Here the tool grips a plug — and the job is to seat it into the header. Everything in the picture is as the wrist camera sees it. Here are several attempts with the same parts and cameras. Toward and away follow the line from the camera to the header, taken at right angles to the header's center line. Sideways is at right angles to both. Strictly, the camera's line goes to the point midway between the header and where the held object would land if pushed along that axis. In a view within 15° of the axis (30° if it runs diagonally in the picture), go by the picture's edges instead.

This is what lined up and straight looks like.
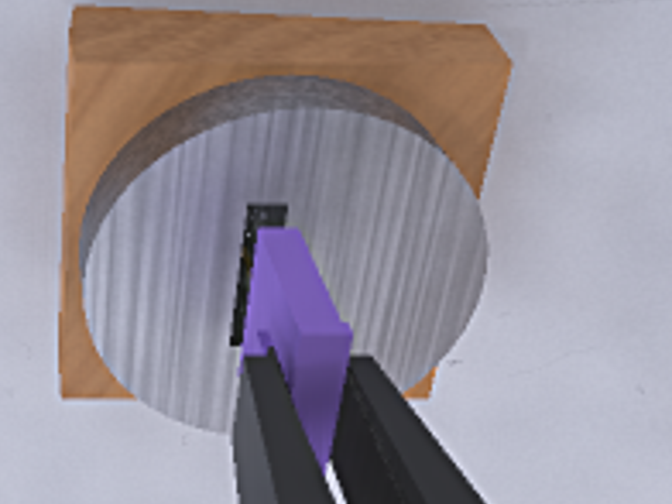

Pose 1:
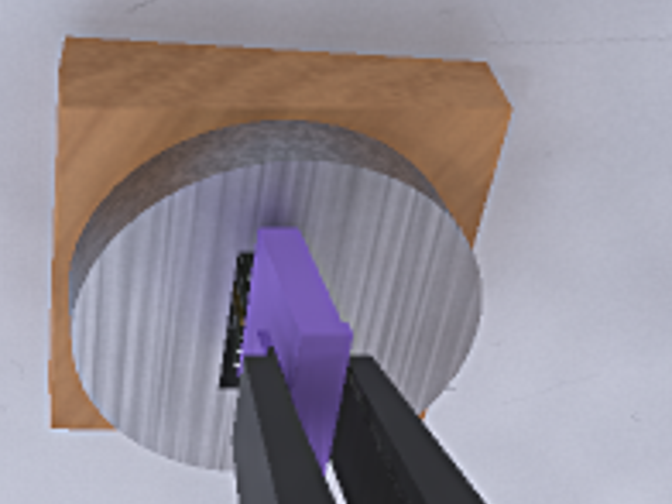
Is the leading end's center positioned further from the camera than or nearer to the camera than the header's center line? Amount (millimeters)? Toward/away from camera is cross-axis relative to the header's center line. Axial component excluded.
nearer, 3 mm
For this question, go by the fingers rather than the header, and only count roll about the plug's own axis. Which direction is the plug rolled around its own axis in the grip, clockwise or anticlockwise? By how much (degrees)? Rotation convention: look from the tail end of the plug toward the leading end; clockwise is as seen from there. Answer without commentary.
0 degrees
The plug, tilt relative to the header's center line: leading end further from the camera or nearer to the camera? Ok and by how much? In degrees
further, 3 degrees
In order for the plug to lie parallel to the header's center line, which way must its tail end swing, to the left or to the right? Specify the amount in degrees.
left, 1 degree
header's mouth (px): (247, 323)

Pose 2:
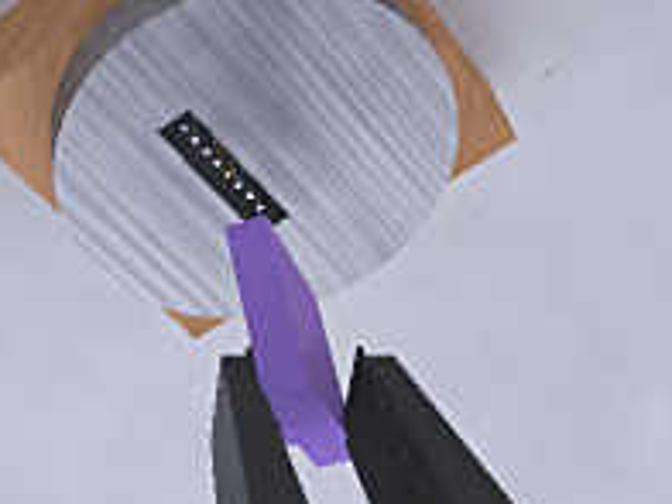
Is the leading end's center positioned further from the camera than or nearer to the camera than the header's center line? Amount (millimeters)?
further, 5 mm
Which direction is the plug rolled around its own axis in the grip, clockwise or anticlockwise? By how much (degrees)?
anticlockwise, 28 degrees
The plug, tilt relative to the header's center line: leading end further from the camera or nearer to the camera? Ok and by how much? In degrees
nearer, 20 degrees
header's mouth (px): (225, 175)

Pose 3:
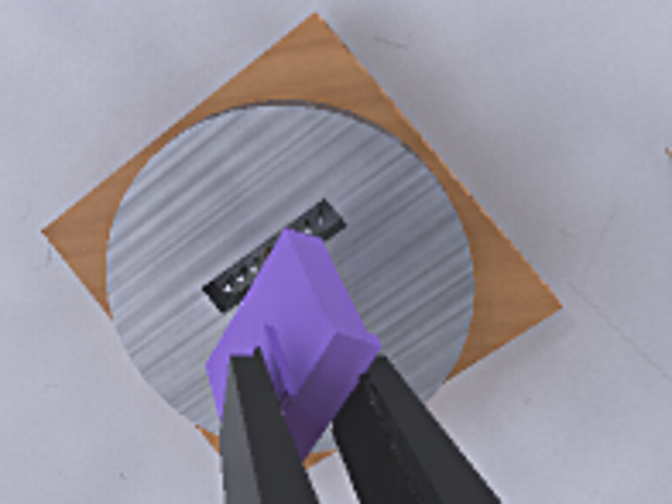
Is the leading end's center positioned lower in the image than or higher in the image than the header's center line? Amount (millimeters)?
0 mm
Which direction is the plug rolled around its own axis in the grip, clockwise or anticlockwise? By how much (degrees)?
clockwise, 20 degrees
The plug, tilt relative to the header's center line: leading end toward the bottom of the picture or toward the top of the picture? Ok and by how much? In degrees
up, 20 degrees
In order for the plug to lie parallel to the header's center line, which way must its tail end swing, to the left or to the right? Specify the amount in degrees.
left, 17 degrees
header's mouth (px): (272, 257)

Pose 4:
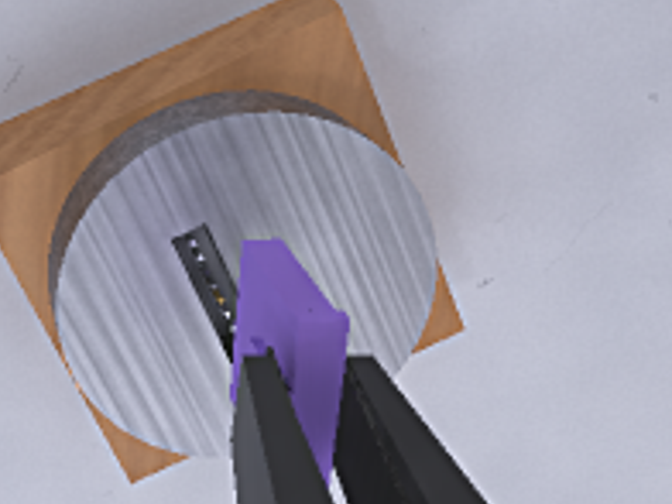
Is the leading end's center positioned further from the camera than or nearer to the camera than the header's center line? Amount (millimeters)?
nearer, 1 mm
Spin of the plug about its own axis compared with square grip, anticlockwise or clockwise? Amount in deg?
0 degrees
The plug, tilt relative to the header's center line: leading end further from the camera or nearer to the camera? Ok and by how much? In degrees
0 degrees
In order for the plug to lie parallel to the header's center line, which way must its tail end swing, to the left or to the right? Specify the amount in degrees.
0 degrees
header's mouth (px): (220, 298)

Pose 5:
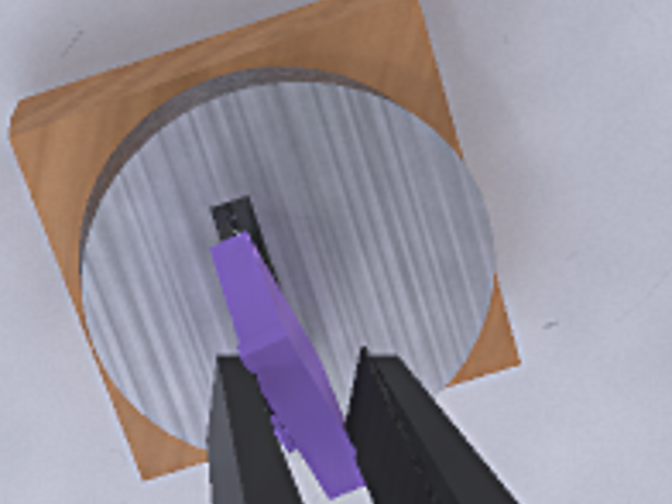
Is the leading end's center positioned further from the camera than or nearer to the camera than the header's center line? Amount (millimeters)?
further, 2 mm
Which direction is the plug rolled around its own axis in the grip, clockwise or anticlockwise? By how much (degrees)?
anticlockwise, 31 degrees
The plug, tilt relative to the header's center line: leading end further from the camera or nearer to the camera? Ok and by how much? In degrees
nearer, 12 degrees
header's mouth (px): (256, 280)

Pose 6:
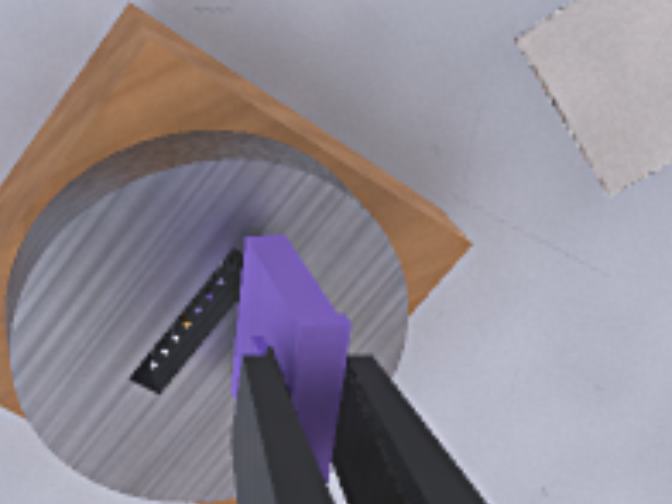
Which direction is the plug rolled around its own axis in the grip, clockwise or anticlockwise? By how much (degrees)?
0 degrees
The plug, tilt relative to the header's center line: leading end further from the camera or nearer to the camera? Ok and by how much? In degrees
0 degrees
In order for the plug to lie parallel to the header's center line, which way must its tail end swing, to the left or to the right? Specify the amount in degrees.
0 degrees
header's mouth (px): (195, 323)

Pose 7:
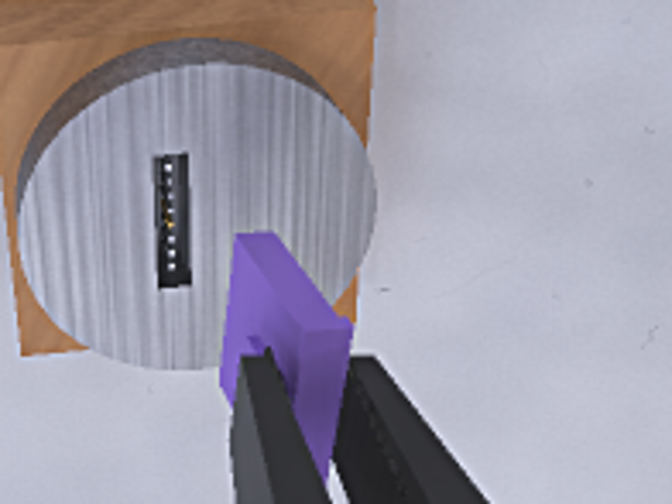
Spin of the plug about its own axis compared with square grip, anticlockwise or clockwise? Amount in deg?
0 degrees
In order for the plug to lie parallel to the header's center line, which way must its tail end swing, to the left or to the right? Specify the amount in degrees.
left, 7 degrees
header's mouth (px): (172, 223)
